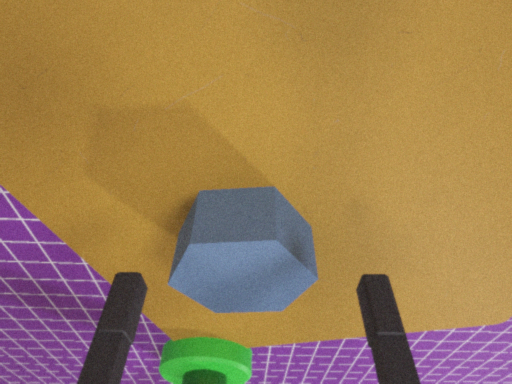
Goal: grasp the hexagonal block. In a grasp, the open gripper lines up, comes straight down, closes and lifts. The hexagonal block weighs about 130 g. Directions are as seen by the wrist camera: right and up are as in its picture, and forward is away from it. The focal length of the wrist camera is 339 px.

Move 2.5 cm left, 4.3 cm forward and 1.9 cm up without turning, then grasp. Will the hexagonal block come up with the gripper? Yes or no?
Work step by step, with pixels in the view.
Open fingertips: (122, 220) and (281, 220)
Their height above the table: 1.7 cm
Way in: a finger hits the hexagonal block at (284, 247).
Answer: No
